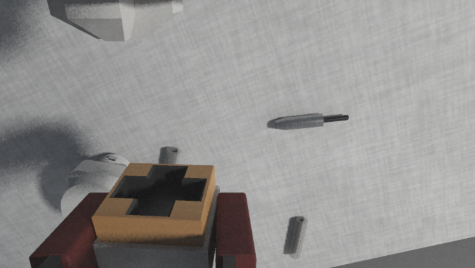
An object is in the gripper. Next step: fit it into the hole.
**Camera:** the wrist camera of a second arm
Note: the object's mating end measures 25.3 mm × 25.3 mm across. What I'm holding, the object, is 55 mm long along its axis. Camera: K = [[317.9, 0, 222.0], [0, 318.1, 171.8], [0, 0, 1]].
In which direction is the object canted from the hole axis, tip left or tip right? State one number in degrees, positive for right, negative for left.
0

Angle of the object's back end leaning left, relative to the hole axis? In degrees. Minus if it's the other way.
0

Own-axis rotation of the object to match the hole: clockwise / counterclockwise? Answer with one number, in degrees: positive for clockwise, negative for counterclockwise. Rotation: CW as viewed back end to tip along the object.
0

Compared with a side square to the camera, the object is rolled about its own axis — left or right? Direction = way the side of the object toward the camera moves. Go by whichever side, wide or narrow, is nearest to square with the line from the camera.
Left

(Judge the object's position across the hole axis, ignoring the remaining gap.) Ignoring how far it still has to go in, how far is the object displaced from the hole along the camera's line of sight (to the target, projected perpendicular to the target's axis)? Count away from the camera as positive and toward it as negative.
-6.3 mm

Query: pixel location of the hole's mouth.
[160, 187]

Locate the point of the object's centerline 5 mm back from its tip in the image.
[120, 11]

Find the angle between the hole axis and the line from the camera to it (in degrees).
57°

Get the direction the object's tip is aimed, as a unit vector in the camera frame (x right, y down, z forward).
[0.02, 0.86, 0.52]

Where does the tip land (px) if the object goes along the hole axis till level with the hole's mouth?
[150, 200]

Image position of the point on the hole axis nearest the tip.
[138, 32]
